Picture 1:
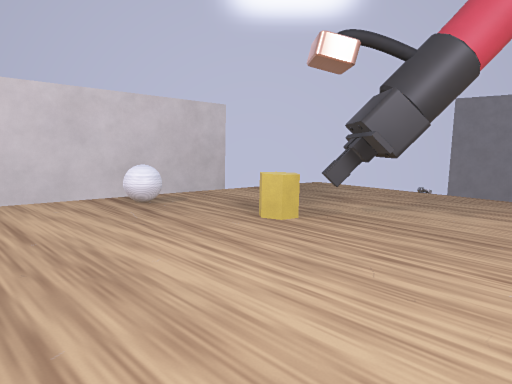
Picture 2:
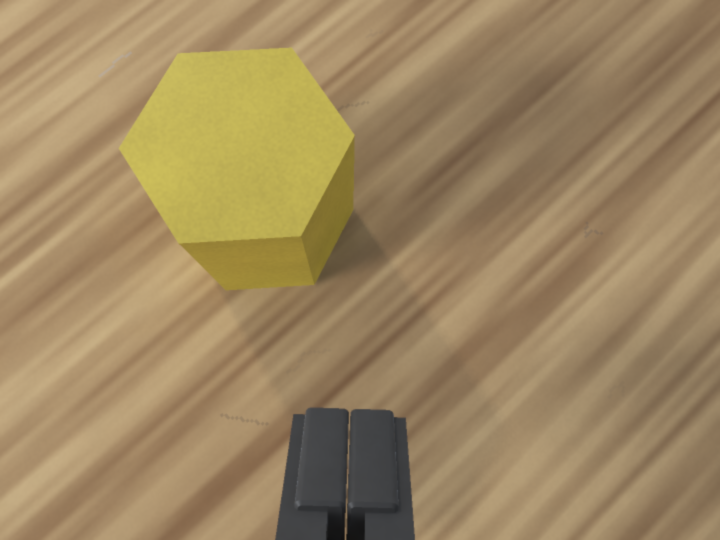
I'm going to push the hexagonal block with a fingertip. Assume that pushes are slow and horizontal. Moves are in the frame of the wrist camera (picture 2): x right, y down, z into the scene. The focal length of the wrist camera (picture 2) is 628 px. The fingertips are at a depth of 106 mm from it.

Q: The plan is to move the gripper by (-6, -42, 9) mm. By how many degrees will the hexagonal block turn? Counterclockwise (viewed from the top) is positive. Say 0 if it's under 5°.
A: 17

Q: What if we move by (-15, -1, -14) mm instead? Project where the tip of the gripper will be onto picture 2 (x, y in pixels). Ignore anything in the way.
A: (243, 473)
